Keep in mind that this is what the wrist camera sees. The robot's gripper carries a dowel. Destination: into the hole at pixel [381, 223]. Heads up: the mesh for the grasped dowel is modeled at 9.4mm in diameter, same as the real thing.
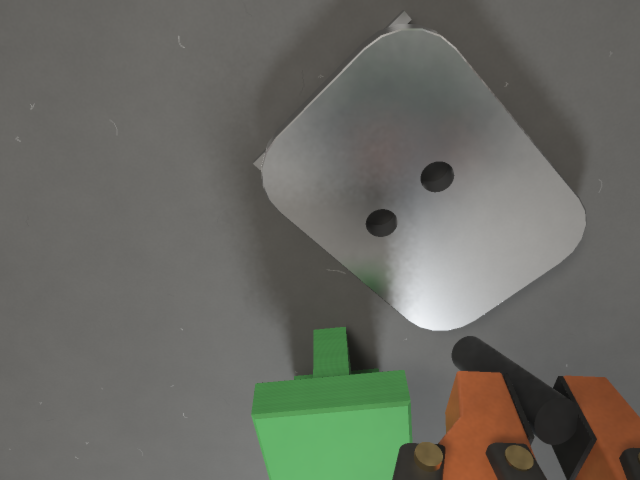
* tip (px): (468, 353)
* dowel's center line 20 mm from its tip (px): (511, 386)
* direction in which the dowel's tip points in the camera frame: [-0.18, -0.14, 0.97]
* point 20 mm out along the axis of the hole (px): (389, 258)
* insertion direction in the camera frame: [-0.01, -0.52, 0.86]
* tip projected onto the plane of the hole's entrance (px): (437, 266)
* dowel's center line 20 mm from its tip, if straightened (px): (491, 416)
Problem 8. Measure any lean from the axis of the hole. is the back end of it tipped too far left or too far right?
right
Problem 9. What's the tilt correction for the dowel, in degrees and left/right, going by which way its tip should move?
17° right
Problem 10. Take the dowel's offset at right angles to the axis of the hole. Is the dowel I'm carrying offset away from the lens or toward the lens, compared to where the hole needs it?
It's offset away from the lens.
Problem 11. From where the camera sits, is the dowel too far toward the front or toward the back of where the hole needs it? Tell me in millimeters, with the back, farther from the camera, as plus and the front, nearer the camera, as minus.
+21.6 mm
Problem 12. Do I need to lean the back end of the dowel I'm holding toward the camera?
No.
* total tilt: 25°
